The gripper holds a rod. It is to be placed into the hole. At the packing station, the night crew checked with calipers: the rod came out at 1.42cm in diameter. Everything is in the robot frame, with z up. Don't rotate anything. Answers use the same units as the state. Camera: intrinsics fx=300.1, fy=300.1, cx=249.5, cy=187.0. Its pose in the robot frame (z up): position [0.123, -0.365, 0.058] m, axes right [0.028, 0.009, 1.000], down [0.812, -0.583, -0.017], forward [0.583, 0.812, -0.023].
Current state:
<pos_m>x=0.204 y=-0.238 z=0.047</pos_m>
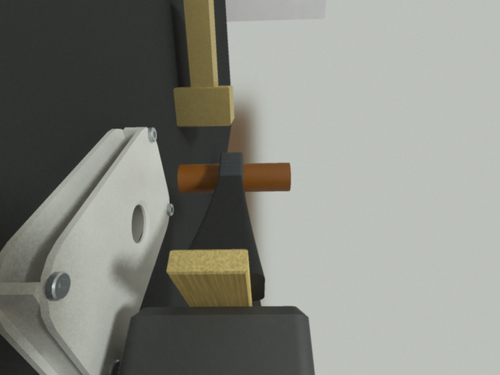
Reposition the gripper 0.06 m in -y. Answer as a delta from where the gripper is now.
x=0.000 y=-0.060 z=0.000
